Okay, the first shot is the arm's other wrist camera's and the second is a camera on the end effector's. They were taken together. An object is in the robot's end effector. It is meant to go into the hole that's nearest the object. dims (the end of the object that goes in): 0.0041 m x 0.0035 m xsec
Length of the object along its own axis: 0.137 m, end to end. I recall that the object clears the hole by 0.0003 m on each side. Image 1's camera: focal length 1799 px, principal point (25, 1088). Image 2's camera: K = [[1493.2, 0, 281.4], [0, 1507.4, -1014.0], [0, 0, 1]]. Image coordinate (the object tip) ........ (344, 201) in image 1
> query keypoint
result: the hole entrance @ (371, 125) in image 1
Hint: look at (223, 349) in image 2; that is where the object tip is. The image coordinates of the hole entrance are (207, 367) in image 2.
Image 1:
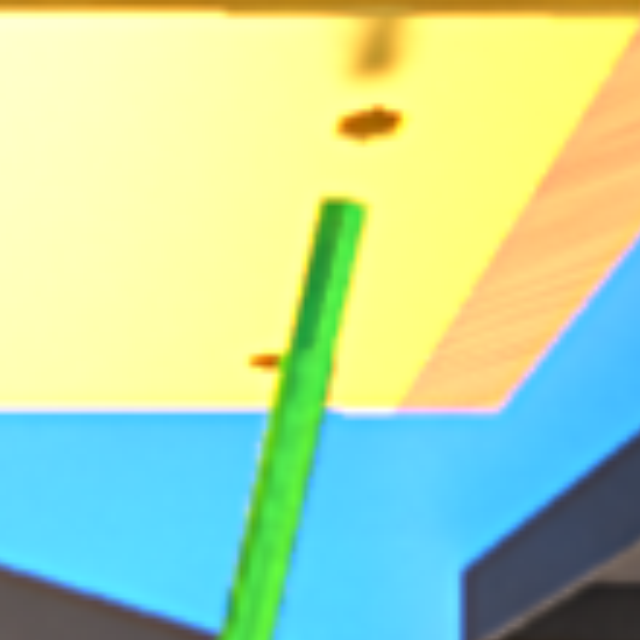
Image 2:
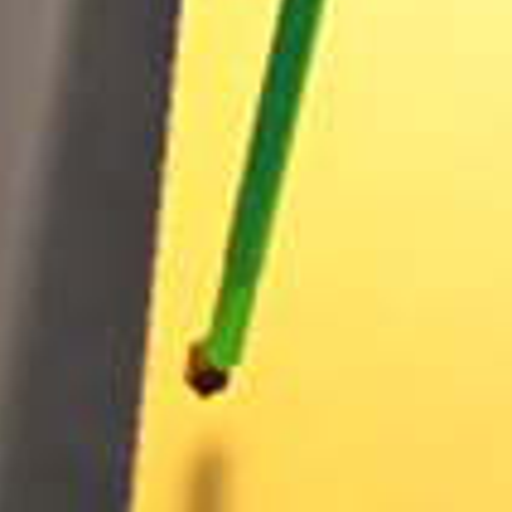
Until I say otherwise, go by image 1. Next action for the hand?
Swing the object's tail end 13.1° right and 8.5° towards the camera, pivoting on its tip. Shift the object 1.7 mm right and 1.6 mm away from the camera. Then slide it straight in.

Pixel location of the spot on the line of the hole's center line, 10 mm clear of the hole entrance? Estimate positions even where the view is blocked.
(369, 274)

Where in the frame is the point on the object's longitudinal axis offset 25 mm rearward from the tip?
(260, 577)

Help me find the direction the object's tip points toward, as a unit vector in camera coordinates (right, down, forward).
[0.20, -0.96, -0.22]

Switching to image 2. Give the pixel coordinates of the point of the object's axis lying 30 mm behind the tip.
(283, 86)

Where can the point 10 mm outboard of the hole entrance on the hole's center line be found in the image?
(202, 302)

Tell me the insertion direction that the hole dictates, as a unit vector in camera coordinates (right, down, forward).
[0.03, 0.93, 0.36]

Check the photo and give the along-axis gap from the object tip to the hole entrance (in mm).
5.7 mm

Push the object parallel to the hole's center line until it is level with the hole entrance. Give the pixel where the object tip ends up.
(225, 386)

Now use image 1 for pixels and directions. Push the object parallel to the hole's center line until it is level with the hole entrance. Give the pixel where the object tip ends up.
(345, 116)

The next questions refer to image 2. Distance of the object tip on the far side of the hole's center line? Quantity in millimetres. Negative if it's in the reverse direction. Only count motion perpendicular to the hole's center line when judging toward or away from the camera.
-1.7

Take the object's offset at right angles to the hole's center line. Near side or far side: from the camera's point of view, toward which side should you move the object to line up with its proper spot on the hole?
Far side
